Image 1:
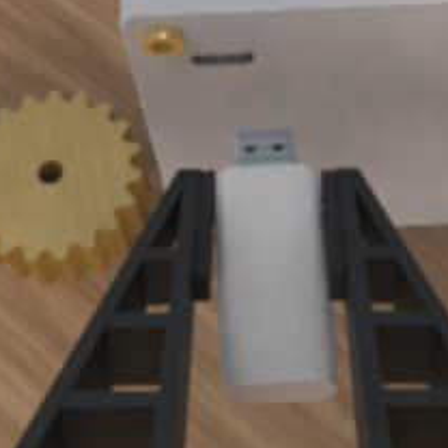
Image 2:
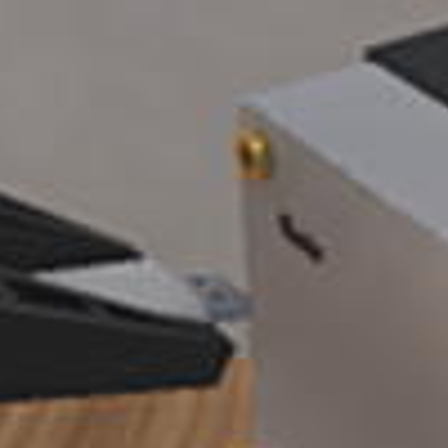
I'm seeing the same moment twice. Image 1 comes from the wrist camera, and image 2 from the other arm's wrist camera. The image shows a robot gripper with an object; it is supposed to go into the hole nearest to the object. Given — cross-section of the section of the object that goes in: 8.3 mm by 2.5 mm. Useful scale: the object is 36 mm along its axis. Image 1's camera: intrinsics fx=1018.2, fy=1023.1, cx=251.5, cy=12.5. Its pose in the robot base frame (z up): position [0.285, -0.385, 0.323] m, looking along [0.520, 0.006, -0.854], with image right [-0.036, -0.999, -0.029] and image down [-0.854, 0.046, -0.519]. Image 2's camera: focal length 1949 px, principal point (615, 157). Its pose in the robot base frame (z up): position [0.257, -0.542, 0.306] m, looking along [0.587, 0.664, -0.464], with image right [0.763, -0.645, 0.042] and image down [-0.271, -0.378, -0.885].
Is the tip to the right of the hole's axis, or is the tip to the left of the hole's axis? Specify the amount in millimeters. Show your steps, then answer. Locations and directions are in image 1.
Tip at (263, 134), hole at (222, 58)
Gap along the axis ≈ 11.7 mm
Pushed straight in, it lands at (259, 58)
Its miss has a component of 36.9 px right
Scale that way ≈ 7.05 px/mm
Offset = 36.9 / 7.05 = 5.2 mm
=> 5.2 mm right
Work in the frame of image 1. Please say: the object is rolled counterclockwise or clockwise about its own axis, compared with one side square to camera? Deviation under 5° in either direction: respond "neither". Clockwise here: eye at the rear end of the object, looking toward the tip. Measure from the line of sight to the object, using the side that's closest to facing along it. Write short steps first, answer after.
Across its tip, its midline runs from (233, 135) to (293, 132)
Square to the camera, that would run from (233, 136) to (293, 132)
So it's rolled about 1° clockwise
=> neither
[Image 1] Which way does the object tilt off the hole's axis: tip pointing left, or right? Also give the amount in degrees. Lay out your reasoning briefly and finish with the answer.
Tip at (263, 134)
30 mm back along its center line: (276, 342)
If it were straight, that would be at (273, 362)
The difference has a component of 2.9 px right
At about 8.45 px/mm, that's 2.9 / 8.45 = 0.3 mm
Its rear end leans asin(0.3 / 30) = 1° that way, so its tip points left
=> 1° left
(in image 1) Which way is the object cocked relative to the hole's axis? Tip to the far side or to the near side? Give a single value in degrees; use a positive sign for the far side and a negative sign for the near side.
13
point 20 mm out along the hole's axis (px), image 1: (226, 192)
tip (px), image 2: (233, 295)
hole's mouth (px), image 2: (301, 237)
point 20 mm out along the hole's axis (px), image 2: (137, 294)
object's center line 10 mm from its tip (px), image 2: (149, 307)
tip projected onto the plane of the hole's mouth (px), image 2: (327, 261)
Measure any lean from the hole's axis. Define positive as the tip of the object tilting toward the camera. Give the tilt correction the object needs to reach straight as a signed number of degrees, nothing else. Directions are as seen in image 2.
8
